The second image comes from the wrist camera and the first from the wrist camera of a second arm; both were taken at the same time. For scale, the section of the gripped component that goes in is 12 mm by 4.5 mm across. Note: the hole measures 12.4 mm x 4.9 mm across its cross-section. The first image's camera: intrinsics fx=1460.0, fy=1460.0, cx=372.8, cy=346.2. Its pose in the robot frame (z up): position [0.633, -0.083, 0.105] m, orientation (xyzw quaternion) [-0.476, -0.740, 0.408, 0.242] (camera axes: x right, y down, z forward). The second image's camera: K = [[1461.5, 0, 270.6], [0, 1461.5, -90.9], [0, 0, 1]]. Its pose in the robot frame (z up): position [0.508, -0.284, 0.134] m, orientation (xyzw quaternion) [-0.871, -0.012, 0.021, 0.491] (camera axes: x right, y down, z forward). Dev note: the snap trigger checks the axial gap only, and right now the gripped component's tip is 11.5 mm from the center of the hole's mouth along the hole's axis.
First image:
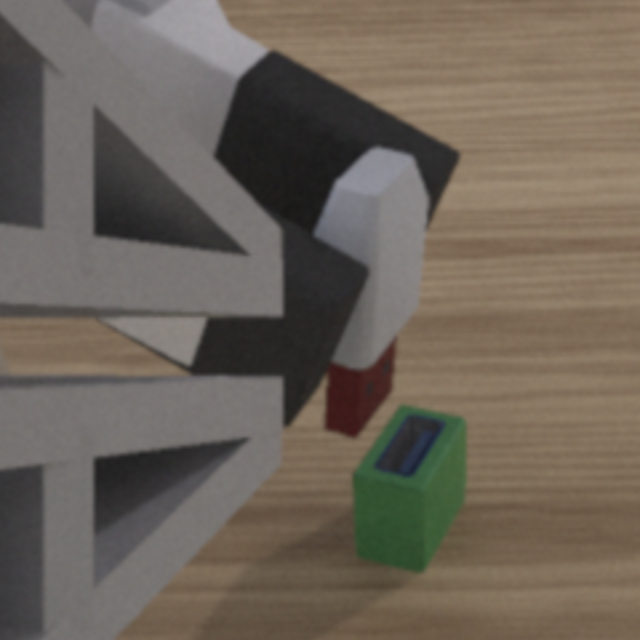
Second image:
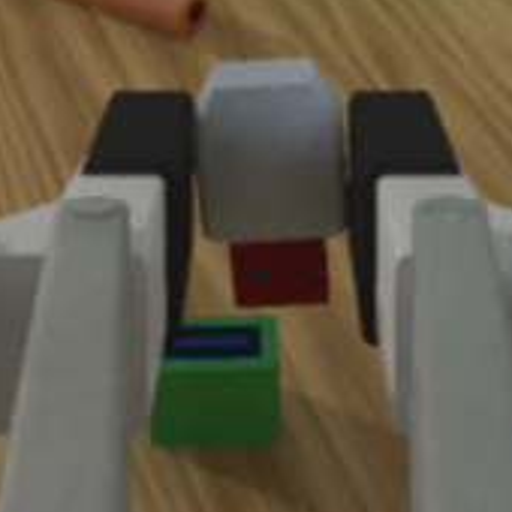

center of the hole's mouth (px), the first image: [410, 444]
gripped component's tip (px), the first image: [358, 410]
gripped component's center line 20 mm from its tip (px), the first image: [368, 273]
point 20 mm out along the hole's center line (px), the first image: [407, 319]
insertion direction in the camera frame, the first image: [0.03, 0.83, 0.55]
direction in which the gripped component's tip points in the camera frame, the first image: [-0.06, 0.84, 0.54]
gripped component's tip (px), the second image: [282, 295]
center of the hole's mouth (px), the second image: [211, 342]
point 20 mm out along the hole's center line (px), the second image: [204, 230]
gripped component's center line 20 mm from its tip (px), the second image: [271, 166]
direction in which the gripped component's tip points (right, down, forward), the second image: [0.07, 0.89, 0.45]
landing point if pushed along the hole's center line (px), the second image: [284, 358]
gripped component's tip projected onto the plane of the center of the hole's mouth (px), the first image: [361, 481]
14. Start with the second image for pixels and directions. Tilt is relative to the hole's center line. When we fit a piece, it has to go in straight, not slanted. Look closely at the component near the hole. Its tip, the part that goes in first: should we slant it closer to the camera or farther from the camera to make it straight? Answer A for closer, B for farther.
B
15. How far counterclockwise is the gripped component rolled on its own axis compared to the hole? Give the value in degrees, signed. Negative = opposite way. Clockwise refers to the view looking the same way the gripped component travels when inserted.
-0.3
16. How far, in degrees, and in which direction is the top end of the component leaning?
2.4° to the left
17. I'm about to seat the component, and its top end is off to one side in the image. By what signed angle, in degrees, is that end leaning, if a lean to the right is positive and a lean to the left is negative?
-2.4°
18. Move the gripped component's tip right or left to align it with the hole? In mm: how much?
9 mm left
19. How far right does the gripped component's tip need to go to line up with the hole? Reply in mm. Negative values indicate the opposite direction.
-9
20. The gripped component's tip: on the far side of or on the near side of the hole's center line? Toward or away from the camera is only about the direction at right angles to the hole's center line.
near side
